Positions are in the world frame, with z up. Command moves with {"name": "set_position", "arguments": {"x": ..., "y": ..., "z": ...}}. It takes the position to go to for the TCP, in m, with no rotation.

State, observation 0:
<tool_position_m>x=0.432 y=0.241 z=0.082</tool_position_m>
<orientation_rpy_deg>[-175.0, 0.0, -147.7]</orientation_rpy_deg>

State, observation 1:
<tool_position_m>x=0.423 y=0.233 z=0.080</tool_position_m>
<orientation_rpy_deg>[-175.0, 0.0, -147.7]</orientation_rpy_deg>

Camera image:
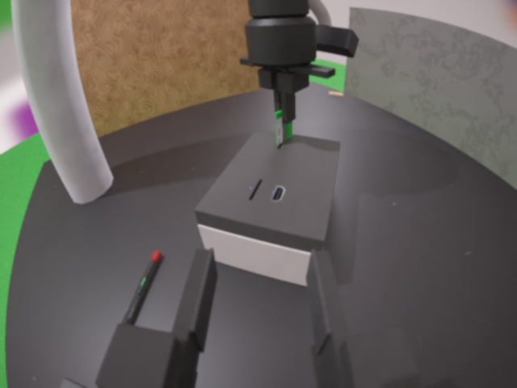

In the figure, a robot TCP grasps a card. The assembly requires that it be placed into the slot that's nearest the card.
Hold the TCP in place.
{"name": "set_position", "arguments": {"x": 0.423, "y": 0.233, "z": 0.080}}
